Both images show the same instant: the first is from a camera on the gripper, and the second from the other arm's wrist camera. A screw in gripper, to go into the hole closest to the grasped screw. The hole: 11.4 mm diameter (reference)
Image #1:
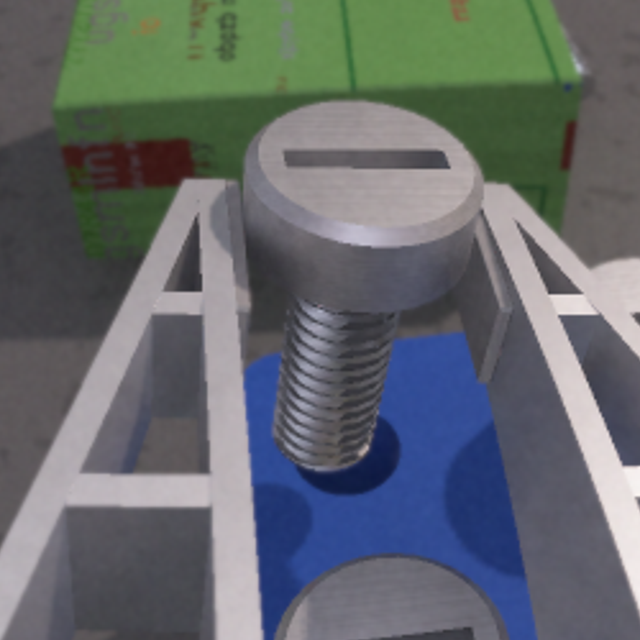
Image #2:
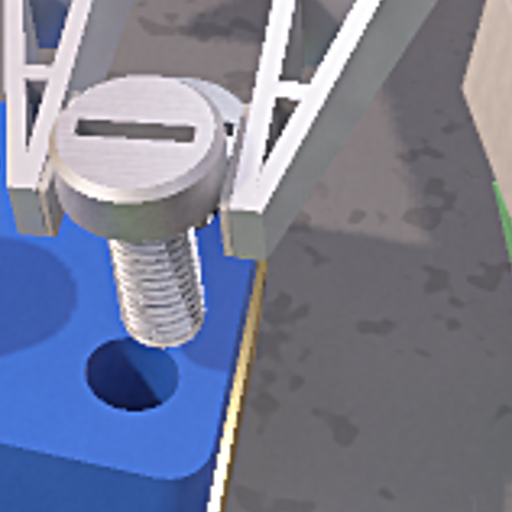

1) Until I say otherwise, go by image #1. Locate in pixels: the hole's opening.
(346, 449)
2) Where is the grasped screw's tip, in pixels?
(321, 435)
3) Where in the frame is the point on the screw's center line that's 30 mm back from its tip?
(363, 183)
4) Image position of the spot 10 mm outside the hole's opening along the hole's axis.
(346, 390)
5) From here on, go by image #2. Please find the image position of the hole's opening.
(131, 373)
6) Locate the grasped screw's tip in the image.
(163, 317)
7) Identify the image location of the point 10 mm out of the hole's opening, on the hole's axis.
(135, 320)
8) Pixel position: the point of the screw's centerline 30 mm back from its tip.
(136, 145)
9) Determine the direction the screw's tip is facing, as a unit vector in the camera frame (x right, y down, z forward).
[0.22, 0.71, 0.66]
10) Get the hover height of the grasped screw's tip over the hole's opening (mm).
7.6 mm
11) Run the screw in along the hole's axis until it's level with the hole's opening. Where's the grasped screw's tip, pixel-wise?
(160, 357)
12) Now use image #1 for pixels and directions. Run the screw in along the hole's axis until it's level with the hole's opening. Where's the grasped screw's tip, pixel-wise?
(322, 479)
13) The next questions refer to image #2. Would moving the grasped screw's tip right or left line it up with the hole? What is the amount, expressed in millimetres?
left, 3.3 mm
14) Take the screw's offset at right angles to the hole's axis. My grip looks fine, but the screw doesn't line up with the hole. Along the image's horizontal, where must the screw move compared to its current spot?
To the left of it.
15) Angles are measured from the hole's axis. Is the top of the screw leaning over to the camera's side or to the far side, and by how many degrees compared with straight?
To the camera's side, 3 degrees.
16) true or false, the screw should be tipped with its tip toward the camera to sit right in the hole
true
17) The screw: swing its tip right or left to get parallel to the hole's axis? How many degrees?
left, 8 degrees
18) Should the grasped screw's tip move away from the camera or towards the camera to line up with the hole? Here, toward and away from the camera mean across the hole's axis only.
towards
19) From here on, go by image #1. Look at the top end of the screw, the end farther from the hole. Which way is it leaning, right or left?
Right
